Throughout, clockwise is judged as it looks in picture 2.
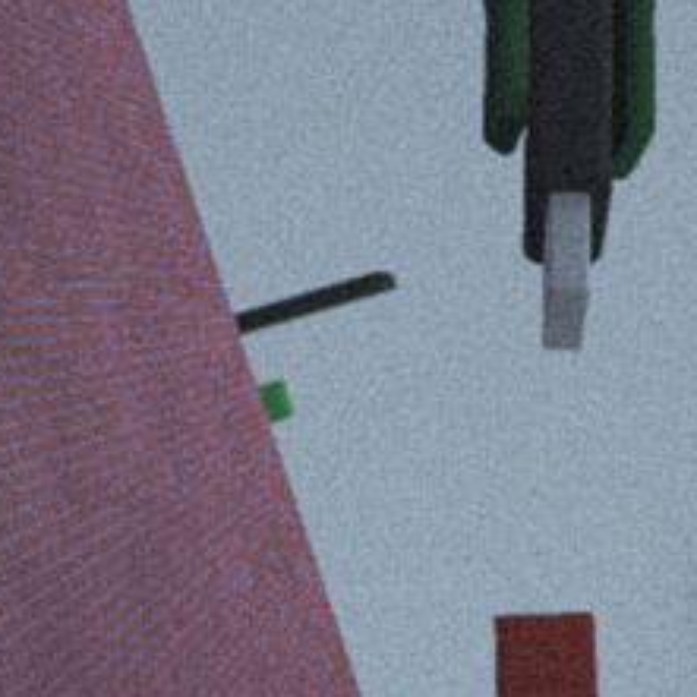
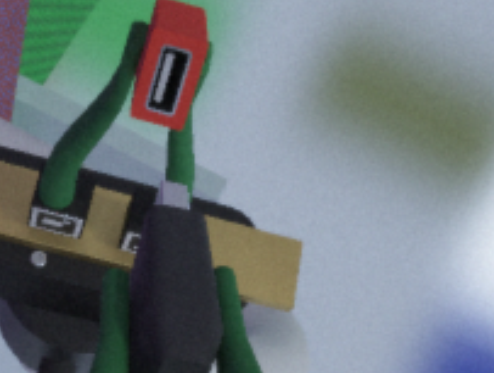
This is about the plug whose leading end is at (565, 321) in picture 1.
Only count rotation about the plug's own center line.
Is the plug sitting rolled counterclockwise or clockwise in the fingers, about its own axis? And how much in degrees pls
clockwise, 13.9°
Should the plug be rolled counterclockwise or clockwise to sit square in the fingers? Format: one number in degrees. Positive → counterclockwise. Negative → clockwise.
13.9
